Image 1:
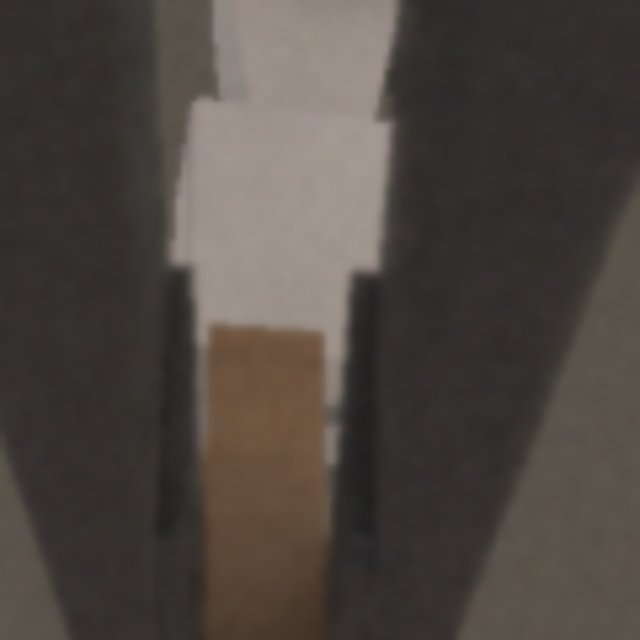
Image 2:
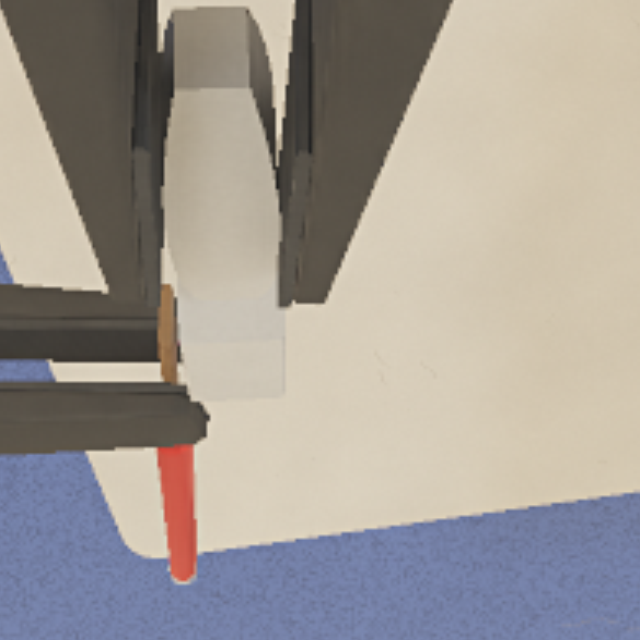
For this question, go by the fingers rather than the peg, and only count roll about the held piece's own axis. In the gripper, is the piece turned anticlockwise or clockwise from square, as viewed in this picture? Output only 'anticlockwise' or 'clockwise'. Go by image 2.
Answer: anticlockwise
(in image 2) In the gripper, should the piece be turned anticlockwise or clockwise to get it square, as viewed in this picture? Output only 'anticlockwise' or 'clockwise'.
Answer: clockwise
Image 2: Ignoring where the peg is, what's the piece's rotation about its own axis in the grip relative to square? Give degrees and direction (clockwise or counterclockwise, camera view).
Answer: 3° counterclockwise
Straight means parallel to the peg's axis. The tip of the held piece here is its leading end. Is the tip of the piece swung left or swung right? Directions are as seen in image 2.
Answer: It's swung right.
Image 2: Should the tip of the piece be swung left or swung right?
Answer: It should be swung left.
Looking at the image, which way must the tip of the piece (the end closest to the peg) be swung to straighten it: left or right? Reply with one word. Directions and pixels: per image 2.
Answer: left
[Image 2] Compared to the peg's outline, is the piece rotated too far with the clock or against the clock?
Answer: against
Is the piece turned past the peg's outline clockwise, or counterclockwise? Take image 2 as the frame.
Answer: counterclockwise
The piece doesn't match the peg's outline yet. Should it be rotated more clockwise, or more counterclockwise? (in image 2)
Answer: It should be rotated more clockwise.
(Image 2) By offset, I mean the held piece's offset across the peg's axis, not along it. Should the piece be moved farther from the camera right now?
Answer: Yes
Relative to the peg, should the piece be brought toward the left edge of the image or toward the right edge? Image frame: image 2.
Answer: It should be brought toward the left edge.
